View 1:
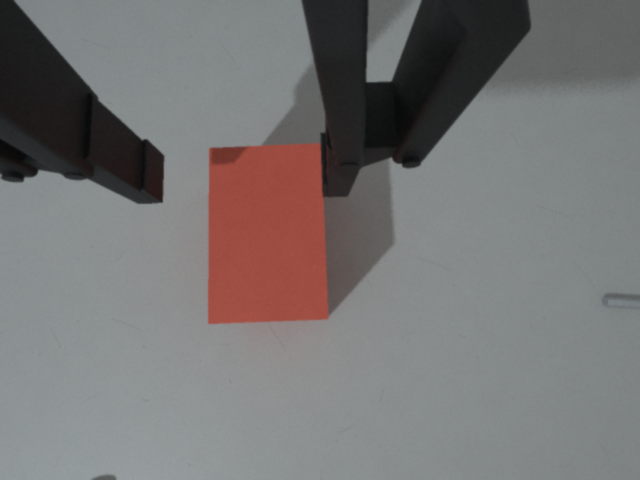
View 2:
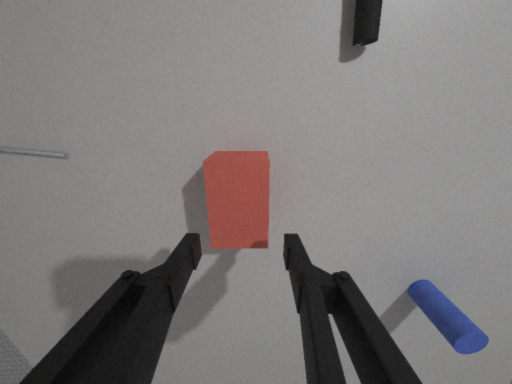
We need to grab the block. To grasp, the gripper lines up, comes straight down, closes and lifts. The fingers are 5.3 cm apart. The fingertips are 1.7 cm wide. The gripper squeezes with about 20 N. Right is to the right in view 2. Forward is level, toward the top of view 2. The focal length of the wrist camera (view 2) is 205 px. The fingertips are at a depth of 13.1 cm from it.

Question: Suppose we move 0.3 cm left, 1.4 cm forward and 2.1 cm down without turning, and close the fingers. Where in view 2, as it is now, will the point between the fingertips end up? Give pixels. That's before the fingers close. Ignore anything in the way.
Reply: [239, 210]

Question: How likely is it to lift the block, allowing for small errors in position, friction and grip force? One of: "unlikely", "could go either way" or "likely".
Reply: unlikely

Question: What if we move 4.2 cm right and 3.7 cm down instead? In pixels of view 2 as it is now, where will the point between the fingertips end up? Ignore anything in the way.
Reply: [297, 217]

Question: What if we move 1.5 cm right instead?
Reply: [265, 244]
